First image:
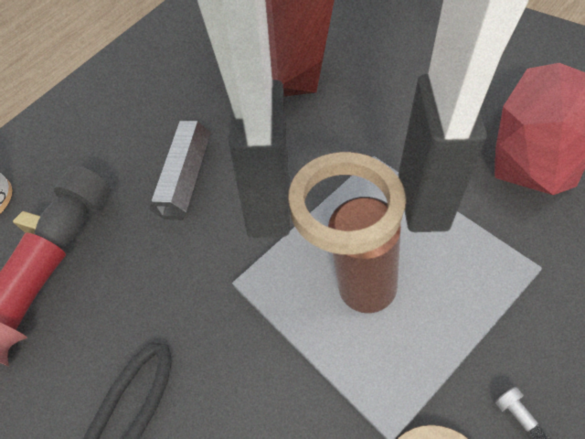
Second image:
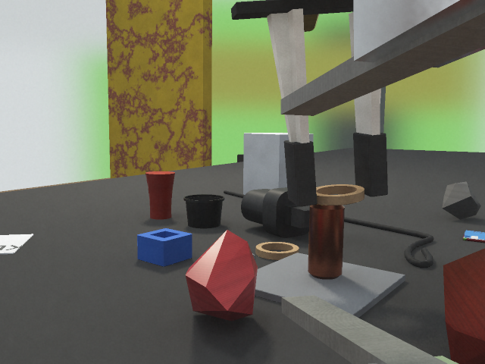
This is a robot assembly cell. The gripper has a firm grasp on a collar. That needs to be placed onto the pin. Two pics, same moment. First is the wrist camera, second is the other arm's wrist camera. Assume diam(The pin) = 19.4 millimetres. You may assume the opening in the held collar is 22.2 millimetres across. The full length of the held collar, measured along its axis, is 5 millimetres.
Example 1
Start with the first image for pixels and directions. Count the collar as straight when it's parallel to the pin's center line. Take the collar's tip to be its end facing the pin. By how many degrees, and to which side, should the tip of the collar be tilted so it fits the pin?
6° to the right

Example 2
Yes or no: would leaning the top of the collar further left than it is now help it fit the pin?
yes

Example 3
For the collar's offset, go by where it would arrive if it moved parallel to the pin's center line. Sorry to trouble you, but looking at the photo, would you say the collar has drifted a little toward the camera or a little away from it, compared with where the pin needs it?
away

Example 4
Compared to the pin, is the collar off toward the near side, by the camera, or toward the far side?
Toward the far side, 4 mm.

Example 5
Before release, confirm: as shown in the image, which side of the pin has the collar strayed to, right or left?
Left

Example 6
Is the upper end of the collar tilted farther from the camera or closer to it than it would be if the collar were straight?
farther
